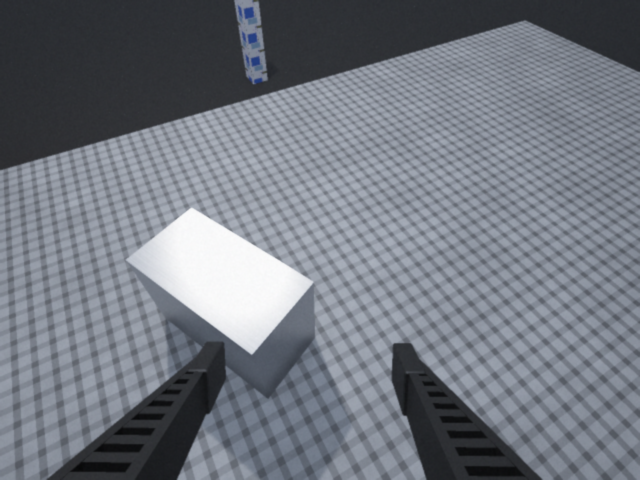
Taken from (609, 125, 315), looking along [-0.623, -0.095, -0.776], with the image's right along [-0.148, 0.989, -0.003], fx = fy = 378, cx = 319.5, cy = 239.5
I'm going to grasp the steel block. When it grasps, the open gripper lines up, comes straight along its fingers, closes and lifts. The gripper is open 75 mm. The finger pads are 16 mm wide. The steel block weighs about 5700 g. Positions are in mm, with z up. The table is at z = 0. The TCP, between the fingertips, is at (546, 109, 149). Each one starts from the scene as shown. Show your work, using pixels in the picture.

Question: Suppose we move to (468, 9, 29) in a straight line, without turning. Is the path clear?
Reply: Path of the gripper's tip: (308, 361) to (211, 309)
Height above the table: 149 mm to 29 mm
After 103 mm, a finger hits the steel block at (292, 311).
Answer: No

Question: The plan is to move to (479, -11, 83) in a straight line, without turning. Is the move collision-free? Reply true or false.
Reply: Path of the gripper's tip: (308, 361) to (162, 282)
Height above the table: 149 mm to 83 mm
After 120 mm, a finger hits the steel block at (242, 308).
Answer: false
